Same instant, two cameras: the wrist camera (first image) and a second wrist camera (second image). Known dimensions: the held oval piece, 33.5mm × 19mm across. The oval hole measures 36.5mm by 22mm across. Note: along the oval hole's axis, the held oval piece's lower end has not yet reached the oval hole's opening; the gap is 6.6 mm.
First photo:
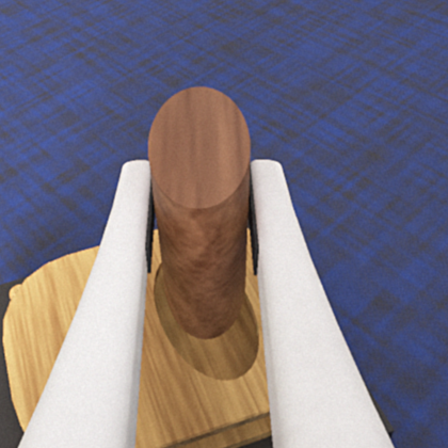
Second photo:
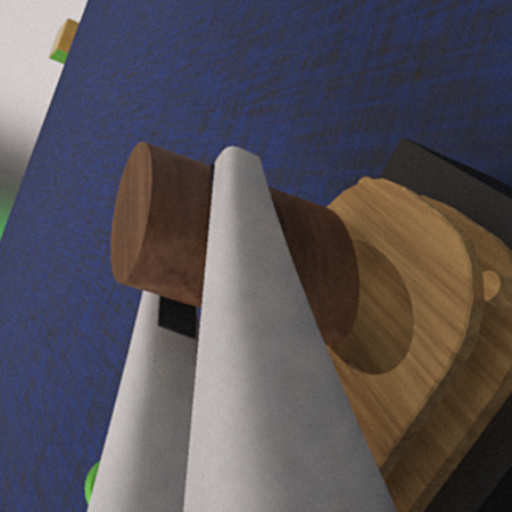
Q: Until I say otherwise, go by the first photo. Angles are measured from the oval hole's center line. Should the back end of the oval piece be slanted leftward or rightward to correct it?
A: It should be slanted rightward.

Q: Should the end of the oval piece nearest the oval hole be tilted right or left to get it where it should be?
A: left

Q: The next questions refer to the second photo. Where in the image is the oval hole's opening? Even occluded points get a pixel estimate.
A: [356, 301]

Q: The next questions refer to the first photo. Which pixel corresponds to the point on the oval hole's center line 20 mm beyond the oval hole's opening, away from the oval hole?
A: [204, 256]

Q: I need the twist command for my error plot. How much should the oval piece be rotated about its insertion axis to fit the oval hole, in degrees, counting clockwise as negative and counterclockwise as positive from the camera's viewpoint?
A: 21°

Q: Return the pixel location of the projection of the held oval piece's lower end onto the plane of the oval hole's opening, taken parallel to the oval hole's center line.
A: [204, 290]

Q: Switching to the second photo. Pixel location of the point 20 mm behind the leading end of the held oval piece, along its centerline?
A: [236, 242]

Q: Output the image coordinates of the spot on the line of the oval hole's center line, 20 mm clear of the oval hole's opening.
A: [270, 270]

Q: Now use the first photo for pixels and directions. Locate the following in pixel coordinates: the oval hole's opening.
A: [204, 308]

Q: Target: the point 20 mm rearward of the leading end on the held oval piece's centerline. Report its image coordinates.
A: [201, 219]

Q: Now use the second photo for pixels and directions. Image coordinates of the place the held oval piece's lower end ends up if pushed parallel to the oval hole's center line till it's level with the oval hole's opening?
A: [350, 281]

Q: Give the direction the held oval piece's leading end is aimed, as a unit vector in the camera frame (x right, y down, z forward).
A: [0.92, 0.32, 0.23]

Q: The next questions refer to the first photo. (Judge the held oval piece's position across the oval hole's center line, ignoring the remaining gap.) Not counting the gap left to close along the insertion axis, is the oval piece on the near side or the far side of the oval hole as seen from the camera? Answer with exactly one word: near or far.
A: far

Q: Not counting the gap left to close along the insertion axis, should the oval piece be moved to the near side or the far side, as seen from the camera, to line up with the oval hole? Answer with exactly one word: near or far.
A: near

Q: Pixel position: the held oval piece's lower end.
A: [204, 274]

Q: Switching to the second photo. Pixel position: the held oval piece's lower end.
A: [323, 271]

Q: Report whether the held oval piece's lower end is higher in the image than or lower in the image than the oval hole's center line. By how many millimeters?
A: 3 mm higher
